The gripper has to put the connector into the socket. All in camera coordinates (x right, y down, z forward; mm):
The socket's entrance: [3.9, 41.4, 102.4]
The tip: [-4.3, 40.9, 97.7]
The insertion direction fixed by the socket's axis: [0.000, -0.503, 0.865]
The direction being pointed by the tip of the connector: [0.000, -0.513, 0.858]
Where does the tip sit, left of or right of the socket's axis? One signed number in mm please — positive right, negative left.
-8.2

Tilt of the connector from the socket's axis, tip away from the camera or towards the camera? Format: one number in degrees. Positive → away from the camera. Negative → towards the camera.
-1

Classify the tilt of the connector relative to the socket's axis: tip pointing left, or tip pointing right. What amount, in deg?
0°

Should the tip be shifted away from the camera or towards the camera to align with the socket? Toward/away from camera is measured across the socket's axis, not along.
away
